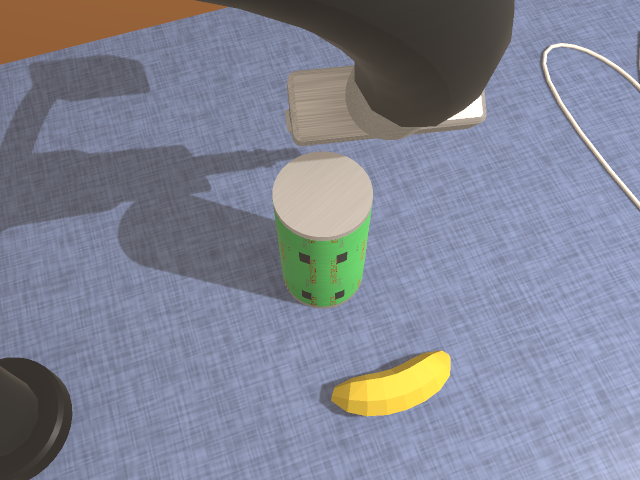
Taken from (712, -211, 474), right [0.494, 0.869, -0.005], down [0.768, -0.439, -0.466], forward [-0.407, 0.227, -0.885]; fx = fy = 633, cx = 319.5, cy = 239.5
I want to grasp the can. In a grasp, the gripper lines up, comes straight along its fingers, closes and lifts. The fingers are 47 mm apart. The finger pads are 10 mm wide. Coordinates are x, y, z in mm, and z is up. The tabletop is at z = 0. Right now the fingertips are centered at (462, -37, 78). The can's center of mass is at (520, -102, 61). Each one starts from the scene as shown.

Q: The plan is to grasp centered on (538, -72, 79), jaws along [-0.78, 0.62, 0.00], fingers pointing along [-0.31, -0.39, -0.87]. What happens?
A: It slips out as the fingers close.

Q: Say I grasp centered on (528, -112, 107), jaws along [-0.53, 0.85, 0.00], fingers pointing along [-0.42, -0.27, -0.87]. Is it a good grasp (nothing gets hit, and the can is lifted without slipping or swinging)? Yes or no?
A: No
